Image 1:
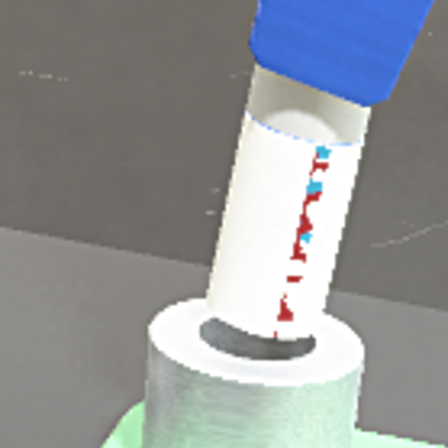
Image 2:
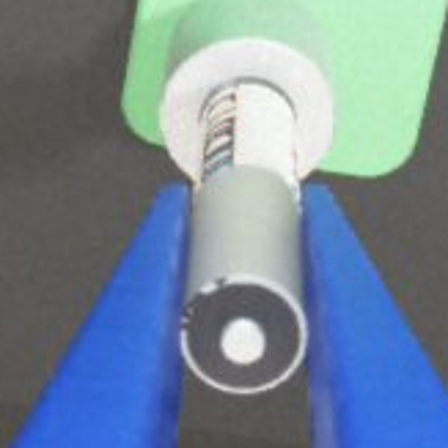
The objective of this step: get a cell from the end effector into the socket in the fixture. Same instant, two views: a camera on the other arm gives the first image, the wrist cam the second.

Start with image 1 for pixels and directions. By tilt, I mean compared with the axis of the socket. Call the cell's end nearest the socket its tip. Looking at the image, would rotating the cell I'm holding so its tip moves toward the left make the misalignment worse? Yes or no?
Yes

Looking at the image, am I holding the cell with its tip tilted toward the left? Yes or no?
Yes

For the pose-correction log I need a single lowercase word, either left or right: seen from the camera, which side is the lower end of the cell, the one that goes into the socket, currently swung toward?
left
